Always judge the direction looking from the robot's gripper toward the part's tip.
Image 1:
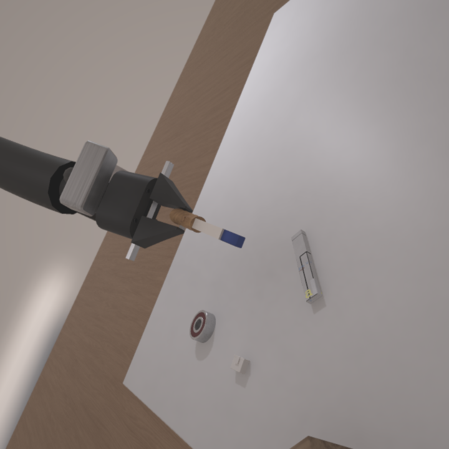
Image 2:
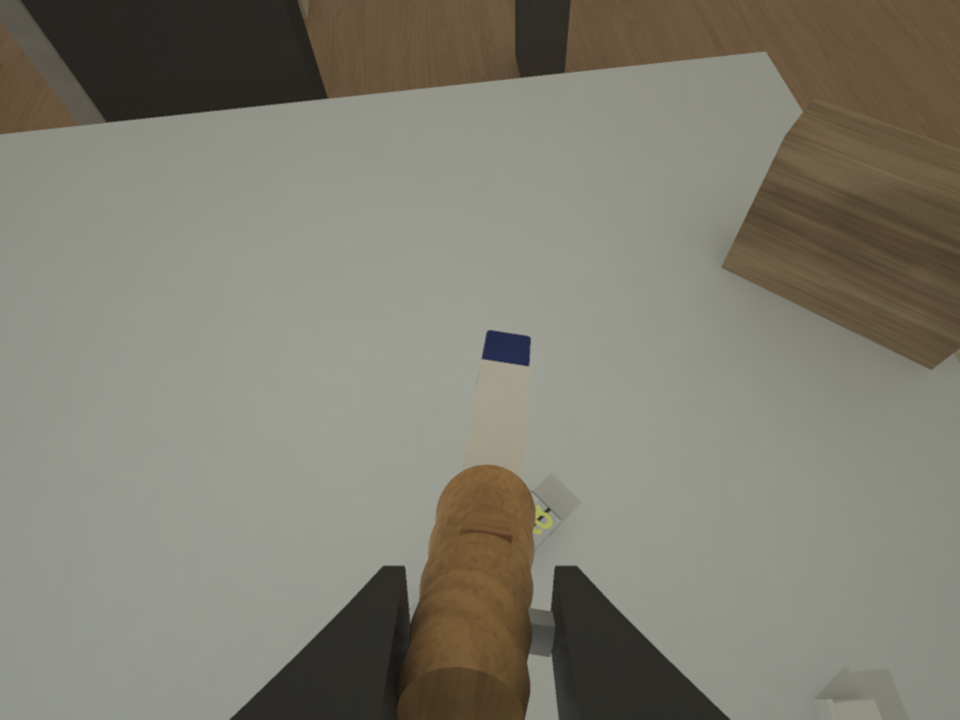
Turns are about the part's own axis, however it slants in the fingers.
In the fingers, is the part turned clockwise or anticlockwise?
clockwise

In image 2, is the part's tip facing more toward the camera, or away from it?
away
